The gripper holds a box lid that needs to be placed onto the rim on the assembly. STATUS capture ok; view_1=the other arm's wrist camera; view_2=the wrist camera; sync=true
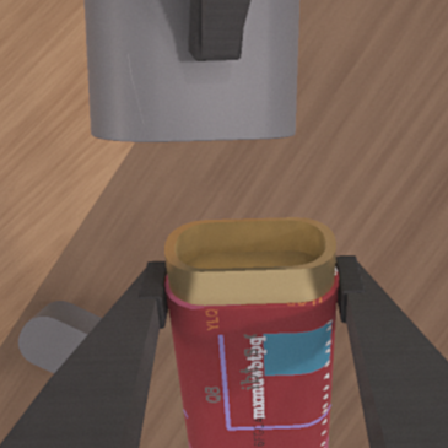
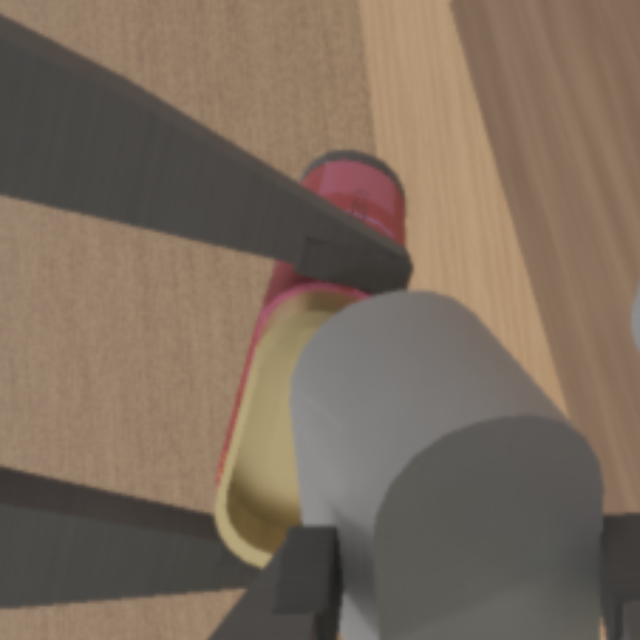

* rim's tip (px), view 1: [250, 243]
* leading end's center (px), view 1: [196, 133]
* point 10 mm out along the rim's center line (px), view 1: [249, 211]
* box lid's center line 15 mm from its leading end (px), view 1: [195, 72]
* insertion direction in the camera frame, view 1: [0.01, 0.81, 0.59]
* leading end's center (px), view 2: [398, 458]
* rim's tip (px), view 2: [305, 446]
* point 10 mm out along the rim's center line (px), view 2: [301, 472]
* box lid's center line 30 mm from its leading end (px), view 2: [478, 579]
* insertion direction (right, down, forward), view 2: [-0.07, -0.38, 0.92]
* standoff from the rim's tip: 26 mm
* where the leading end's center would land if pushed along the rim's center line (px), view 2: [399, 392]
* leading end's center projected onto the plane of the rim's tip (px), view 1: [204, 219]
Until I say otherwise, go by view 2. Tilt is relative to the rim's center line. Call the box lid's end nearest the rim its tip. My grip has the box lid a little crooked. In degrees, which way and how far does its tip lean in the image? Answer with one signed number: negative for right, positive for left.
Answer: 20.0°
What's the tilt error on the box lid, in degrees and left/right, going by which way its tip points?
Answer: 20.0° left
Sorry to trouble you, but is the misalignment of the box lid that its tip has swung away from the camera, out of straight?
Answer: No
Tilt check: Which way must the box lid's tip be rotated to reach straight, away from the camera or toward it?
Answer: The tip must be rotated 6.8° away from the camera.
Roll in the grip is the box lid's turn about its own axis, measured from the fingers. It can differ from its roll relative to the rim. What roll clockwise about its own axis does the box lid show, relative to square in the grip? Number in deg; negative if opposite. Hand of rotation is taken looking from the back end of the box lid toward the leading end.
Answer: 0.5
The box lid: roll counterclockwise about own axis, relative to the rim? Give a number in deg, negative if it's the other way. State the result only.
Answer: 20.8
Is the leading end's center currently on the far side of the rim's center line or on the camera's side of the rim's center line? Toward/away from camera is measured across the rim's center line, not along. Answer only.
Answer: camera's side
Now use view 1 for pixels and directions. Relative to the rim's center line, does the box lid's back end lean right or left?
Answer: right
